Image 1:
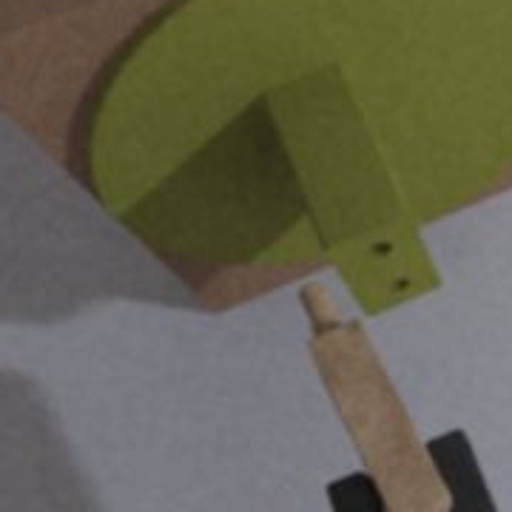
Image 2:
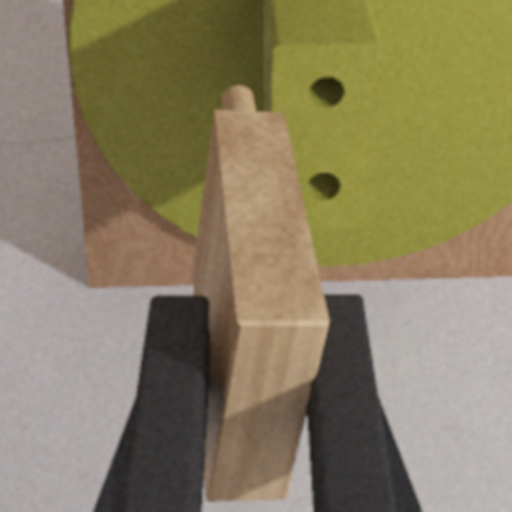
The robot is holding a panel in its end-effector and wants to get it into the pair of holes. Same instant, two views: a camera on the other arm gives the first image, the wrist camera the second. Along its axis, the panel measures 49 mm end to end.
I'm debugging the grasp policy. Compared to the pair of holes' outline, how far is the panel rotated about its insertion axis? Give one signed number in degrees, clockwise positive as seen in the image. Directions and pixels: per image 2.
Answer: 7.6°
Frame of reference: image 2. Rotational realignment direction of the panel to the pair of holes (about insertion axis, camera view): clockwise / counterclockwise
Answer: counterclockwise
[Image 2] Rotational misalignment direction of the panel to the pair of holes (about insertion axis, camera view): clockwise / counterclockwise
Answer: clockwise
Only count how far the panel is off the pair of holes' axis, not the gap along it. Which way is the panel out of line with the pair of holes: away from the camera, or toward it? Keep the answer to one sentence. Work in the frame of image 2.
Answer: It is out of line toward the camera.
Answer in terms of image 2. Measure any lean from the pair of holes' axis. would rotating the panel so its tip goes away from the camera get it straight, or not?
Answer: yes
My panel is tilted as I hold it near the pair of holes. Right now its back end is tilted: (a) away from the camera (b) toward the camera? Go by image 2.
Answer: a
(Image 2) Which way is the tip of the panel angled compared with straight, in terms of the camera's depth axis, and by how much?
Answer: Toward the camera, 5.0°
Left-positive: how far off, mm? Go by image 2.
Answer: 15.5 mm
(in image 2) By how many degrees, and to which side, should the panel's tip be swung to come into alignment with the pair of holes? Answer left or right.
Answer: 4.1 degrees, right
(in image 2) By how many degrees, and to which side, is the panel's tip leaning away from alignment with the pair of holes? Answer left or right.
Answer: 4.1 degrees, left
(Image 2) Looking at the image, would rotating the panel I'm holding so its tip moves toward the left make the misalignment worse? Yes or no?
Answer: Yes
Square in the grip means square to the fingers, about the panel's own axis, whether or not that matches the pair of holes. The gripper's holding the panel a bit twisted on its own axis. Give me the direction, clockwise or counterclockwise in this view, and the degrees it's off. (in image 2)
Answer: Clockwise, 7.9°
